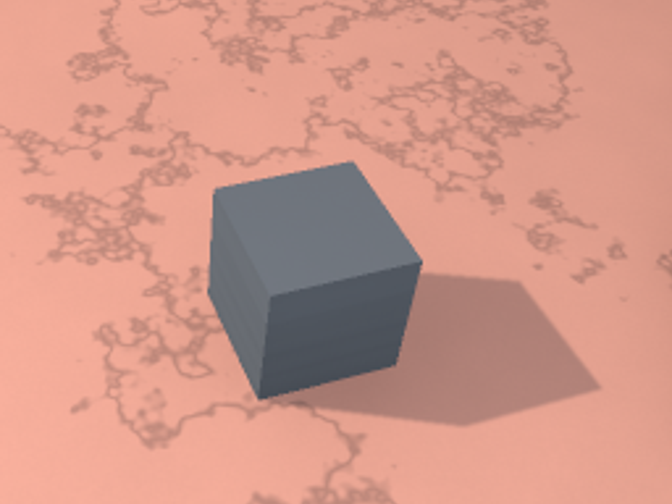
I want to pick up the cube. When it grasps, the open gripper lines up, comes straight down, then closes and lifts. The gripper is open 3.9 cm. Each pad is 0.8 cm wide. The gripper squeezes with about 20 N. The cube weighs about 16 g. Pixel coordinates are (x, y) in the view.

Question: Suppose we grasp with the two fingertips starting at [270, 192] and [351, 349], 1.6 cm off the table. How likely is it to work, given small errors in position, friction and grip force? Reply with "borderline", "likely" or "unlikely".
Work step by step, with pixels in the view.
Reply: Way in: clear.
The fingers overlap it by 1.0 cm from their tips.
Width at the pads: 2.6 cm
Once gripped, the pads press on it head-on.
Weight: about 16 g
Center of mass: [306, 278], 0.0 cm horizontally from the middle of where it's gripped
The pads can hold that.
Answer: likely
